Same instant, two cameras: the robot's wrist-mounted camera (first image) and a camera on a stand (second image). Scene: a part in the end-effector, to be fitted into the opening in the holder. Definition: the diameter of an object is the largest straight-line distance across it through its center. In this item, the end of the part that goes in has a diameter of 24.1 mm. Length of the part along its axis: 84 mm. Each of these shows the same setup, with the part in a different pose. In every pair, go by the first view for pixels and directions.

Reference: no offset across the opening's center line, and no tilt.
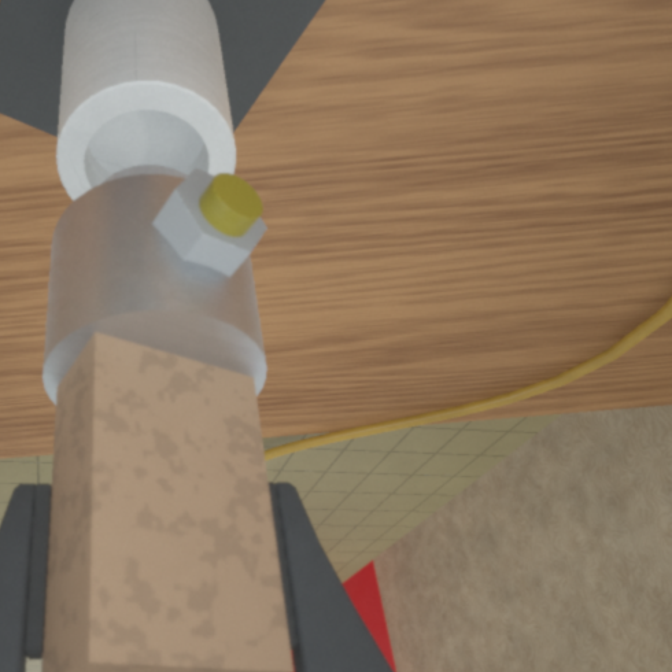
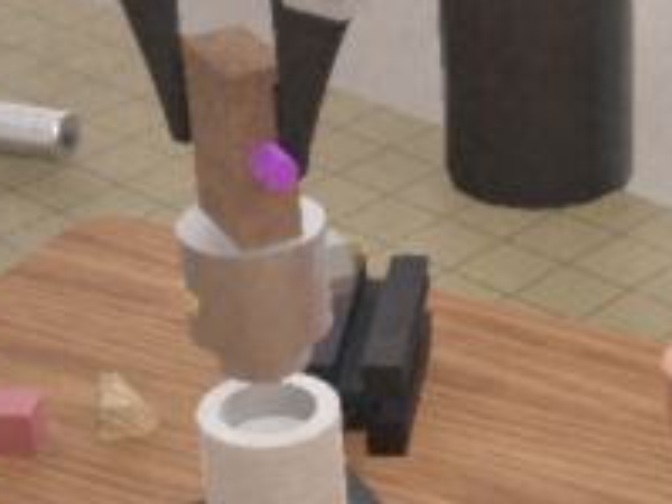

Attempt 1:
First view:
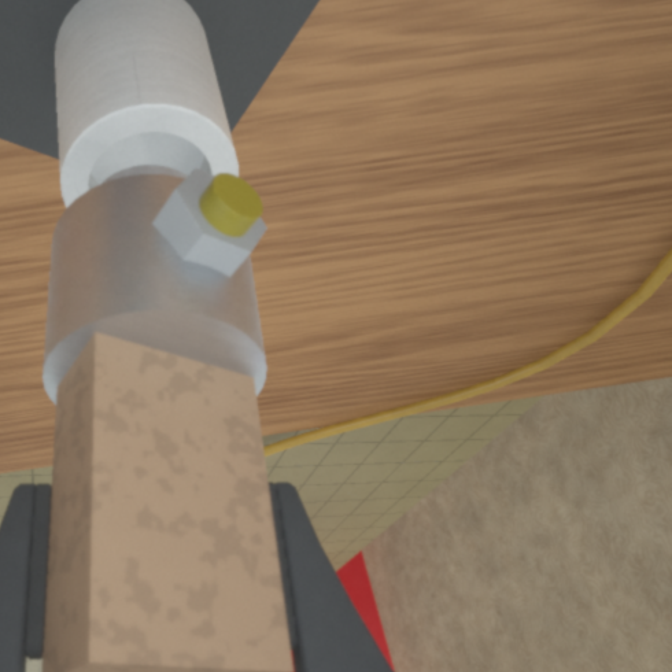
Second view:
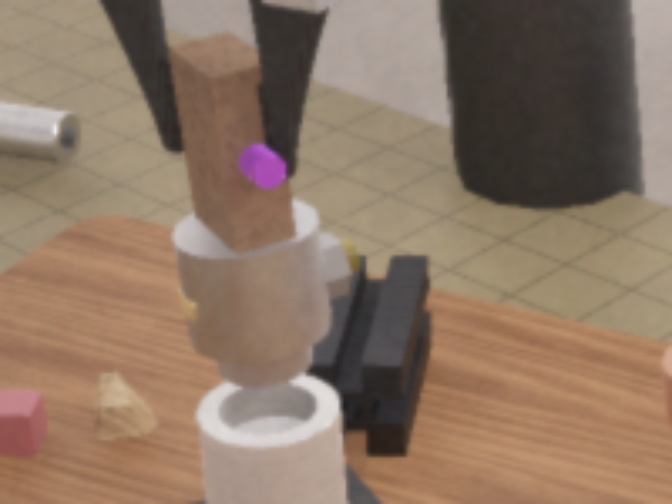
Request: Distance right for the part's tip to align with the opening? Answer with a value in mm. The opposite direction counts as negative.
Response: 1.2
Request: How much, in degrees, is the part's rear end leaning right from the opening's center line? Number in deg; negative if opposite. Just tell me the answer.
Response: -4
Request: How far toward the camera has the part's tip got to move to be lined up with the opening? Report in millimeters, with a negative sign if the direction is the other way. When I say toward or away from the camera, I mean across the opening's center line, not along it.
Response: -2.5
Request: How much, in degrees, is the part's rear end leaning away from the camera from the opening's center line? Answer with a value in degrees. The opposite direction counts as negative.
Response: -1
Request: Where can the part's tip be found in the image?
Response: (148, 214)
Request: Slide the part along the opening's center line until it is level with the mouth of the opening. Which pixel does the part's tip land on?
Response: (143, 177)
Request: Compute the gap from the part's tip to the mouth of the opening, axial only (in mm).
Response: 10.6 mm
